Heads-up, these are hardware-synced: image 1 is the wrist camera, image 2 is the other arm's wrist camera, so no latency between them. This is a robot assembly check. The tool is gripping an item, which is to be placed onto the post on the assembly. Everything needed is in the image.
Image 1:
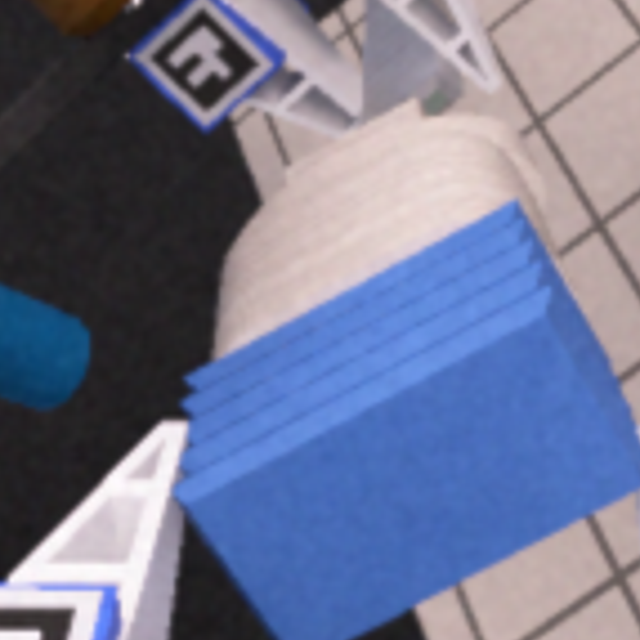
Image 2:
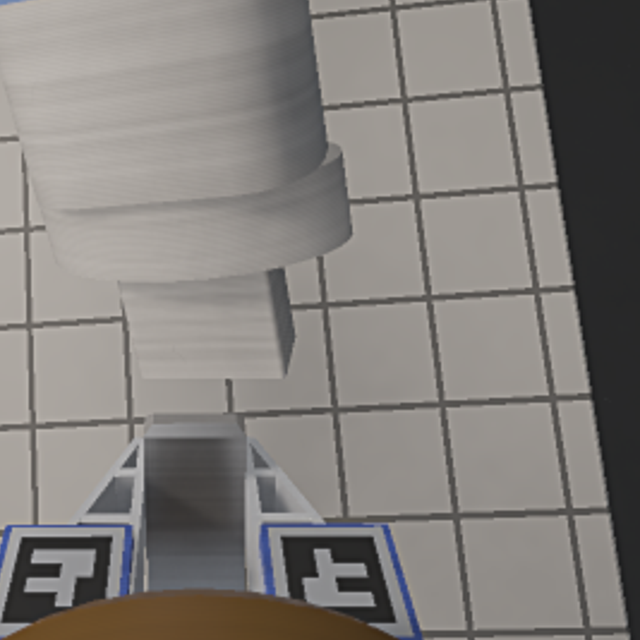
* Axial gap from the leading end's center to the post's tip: 13 mm
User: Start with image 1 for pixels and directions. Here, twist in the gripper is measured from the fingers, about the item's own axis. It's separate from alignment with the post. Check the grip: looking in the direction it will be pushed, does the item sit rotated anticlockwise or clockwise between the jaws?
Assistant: It sits rotated anticlockwise between the jaws.
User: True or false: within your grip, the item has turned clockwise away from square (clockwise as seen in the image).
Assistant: False
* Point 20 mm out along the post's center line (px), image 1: x=414, y=199
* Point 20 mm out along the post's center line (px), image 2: x=193, y=299
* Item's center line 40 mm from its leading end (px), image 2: x=163, y=89
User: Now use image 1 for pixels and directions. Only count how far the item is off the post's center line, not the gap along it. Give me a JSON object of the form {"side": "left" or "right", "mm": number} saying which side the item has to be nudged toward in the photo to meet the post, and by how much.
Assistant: {"side": "right", "mm": 6}
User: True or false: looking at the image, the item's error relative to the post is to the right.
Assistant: False
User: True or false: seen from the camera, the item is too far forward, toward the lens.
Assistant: True
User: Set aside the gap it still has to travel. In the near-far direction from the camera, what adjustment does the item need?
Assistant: Move it farther from the camera.
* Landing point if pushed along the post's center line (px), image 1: x=369, y=115
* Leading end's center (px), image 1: x=368, y=164
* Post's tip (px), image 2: x=194, y=418
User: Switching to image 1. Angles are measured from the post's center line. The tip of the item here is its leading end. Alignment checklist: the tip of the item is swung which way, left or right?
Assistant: left
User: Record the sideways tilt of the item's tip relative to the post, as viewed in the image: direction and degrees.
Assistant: Left, 4°
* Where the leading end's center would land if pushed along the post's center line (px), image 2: x=219, y=437
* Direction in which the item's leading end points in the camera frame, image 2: [0.20, 0.92, 0.34]
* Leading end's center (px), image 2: x=219, y=357
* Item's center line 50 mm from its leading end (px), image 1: x=396, y=348
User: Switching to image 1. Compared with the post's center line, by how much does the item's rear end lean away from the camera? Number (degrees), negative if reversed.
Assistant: -11
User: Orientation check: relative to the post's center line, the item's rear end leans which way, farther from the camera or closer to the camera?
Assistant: Closer
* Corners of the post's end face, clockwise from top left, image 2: x=153, y=413, x=235, y=413, x=236, y=423, x=152, y=423
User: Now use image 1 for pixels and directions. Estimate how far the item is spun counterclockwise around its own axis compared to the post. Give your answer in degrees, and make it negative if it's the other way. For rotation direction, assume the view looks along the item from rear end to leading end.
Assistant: -16
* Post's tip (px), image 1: x=412, y=121
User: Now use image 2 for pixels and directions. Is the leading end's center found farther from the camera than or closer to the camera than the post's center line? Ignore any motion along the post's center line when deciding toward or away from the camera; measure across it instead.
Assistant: Closer
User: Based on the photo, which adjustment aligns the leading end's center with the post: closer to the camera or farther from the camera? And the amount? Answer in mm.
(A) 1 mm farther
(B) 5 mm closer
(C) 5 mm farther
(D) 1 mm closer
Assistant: C
